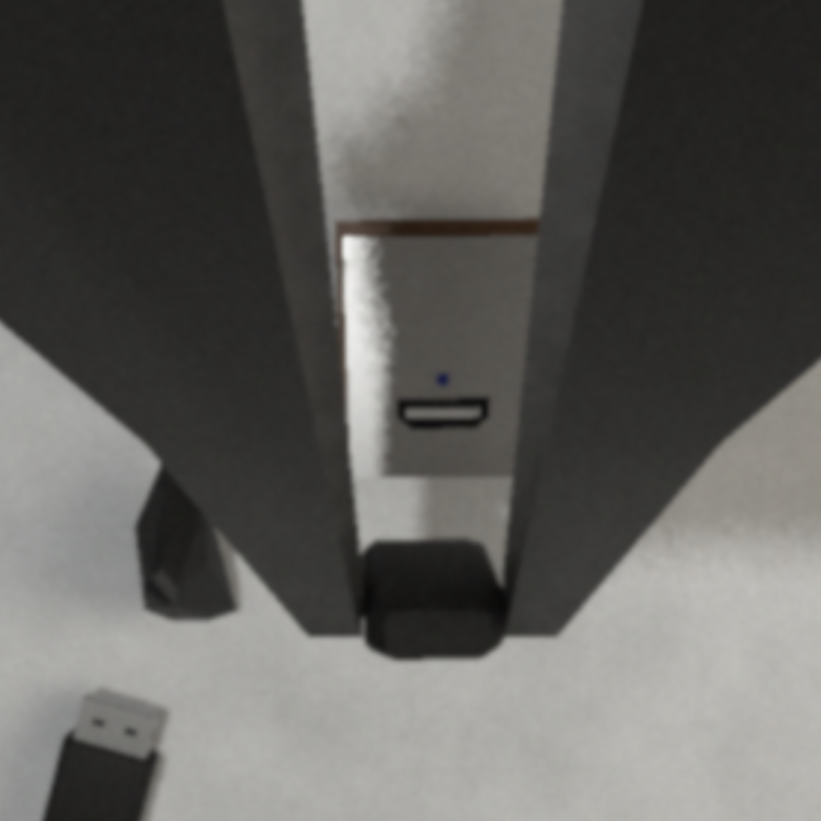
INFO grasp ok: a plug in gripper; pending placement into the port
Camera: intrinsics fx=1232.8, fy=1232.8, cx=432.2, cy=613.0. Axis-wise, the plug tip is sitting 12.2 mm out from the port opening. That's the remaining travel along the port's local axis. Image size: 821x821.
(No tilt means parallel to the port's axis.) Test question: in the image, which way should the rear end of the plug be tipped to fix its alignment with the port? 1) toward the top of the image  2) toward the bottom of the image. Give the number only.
1

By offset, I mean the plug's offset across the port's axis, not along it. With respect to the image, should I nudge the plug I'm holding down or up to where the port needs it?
up

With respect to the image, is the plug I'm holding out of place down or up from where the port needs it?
down

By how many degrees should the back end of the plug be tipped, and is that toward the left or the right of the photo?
4°, toward the left.
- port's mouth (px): (443, 413)
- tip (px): (421, 553)
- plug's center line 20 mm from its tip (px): (429, 593)
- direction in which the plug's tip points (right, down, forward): [-0.06, -0.31, 0.95]
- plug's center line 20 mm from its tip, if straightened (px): (418, 587)
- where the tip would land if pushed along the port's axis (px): (422, 535)
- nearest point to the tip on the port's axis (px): (442, 423)
